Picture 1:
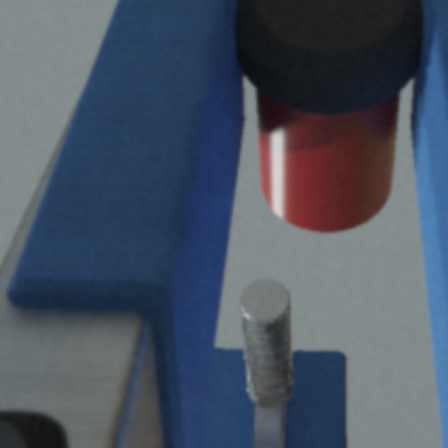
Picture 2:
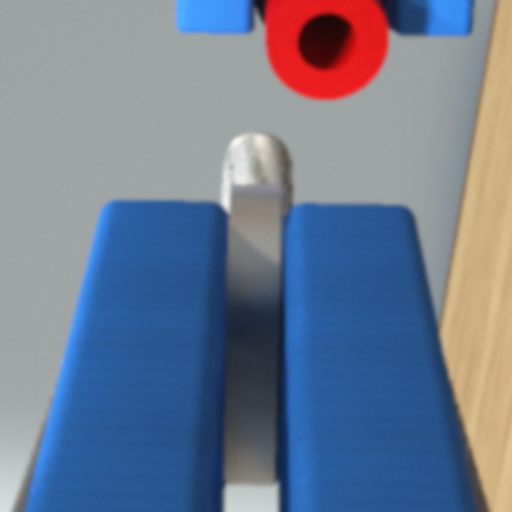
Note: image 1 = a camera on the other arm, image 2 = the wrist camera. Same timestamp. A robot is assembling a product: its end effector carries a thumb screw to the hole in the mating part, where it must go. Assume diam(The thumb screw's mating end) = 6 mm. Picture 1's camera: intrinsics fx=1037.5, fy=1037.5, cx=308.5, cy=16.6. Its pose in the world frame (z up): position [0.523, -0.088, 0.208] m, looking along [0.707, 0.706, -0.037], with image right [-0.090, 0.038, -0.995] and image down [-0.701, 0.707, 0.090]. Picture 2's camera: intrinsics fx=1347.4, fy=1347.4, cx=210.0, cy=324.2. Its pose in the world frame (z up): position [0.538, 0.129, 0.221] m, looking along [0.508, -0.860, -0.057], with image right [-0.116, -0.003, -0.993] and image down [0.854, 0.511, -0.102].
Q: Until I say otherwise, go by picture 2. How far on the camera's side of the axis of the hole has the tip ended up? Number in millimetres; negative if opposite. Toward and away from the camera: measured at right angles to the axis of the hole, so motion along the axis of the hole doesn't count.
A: -1.5

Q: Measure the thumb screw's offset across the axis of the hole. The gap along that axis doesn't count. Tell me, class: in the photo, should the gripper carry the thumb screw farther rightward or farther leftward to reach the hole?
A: It should carry it farther rightward.

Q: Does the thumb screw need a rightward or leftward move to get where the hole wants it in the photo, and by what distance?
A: Rightward, 7.0 mm

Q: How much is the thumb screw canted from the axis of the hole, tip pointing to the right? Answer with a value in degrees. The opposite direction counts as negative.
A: 0
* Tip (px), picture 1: x=265, y=299
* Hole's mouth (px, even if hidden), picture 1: x=326, y=176
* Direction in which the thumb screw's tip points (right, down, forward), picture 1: [0.00, -0.71, -0.70]
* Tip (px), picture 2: x=258, y=161
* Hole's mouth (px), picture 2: x=327, y=42
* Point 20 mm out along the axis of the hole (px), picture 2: x=334, y=113
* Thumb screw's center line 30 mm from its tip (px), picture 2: x=254, y=337
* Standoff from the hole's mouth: 26.6 mm
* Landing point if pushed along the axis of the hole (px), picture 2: x=260, y=59
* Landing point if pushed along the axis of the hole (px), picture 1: x=256, y=158
